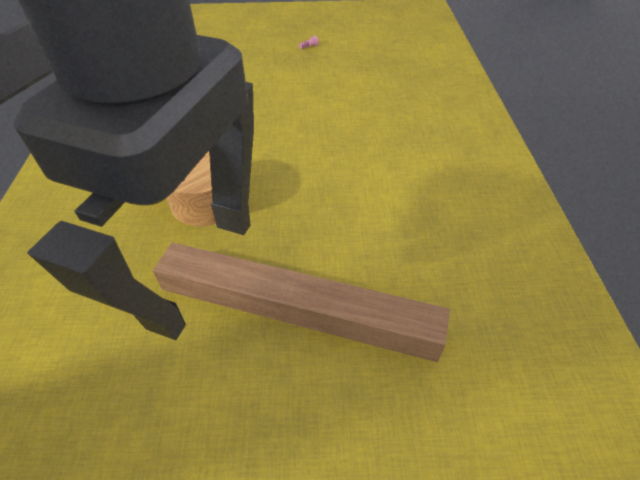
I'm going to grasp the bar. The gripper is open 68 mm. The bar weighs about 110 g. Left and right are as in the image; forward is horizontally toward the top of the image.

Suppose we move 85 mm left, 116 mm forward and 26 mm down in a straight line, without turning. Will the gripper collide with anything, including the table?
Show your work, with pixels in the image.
Path of the gripper's tip: (203, 272) to (129, 176)
Height above the table: 89 mm to 63 mm
Nothing is in the way.
Answer: No
